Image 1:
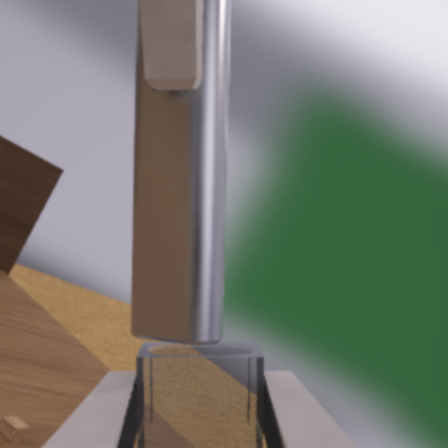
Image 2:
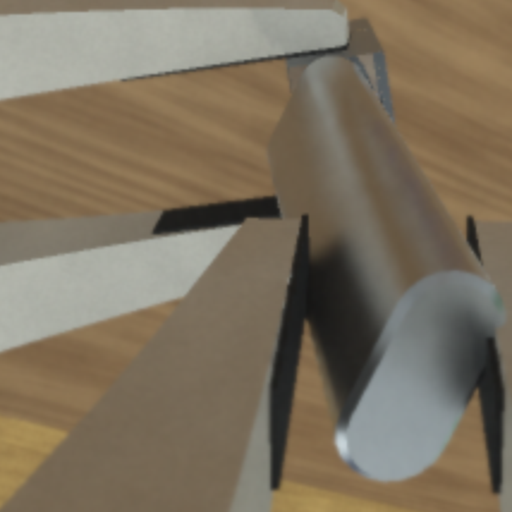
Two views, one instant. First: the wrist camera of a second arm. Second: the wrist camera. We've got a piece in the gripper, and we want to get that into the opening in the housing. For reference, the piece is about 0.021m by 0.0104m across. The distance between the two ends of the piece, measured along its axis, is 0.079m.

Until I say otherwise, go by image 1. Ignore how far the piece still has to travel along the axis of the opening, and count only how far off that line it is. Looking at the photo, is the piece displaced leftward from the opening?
Yes
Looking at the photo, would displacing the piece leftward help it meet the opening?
No
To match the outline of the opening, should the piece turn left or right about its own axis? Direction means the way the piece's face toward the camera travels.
Right
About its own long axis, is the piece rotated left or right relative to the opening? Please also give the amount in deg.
Left, 35.4 degrees
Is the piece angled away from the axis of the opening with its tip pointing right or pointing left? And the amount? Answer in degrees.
Left, 1.4 degrees
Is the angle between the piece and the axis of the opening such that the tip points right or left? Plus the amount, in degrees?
Left, 1.4 degrees
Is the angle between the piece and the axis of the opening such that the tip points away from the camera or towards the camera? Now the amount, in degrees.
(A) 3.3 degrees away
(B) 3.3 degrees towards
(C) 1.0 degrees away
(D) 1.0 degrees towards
B
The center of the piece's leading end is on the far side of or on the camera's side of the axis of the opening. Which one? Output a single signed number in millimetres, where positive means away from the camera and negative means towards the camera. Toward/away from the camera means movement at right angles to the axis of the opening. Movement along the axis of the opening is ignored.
-4.4
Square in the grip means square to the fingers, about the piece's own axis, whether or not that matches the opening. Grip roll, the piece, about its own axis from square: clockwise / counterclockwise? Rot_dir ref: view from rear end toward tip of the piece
Clockwise
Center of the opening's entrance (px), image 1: (200, 349)
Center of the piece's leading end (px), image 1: (175, 339)
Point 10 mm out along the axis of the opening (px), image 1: (200, 302)
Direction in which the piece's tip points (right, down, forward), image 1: [-0.02, 1.00, 0.06]
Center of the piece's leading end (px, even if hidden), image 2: (315, 118)
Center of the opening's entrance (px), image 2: (348, 138)
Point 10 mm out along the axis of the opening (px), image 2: (354, 159)
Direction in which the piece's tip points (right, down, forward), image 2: [-0.15, -0.22, 0.96]
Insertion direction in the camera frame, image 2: [-0.09, -0.21, 0.97]
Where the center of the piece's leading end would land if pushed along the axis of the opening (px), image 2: (314, 112)
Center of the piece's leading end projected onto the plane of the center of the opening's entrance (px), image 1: (175, 353)
